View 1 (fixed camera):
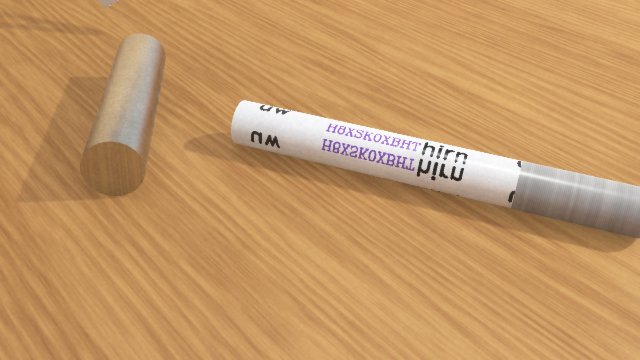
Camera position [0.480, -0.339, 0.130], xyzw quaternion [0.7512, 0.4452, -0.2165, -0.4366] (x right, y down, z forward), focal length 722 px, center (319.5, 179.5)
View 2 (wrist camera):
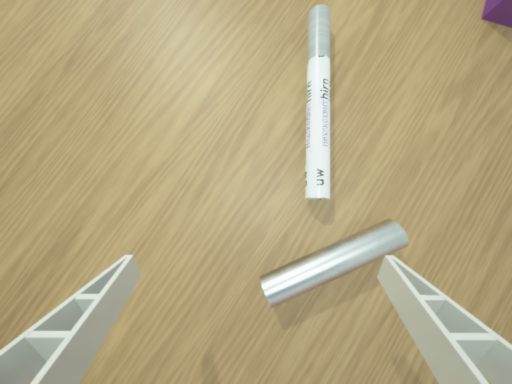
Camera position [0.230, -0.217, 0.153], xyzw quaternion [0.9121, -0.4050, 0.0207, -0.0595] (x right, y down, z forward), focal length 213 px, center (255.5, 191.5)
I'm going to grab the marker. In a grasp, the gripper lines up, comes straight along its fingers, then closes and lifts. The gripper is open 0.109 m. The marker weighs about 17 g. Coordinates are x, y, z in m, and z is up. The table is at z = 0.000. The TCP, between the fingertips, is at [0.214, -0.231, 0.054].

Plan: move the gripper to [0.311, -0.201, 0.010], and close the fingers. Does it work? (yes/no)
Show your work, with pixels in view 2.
Open fingertips: [241, 117] and [397, 116]
Their height above the table: 0.010 m
Way in: clear.
The fingers overlap it by 0.012 m from their tips.
Width at the pads: 0.015 m
Once gripped, the pads press on it head-on.
Weight: about 17 g
Center of mass: [318, 101]
The pads can hold that.
Answer: yes
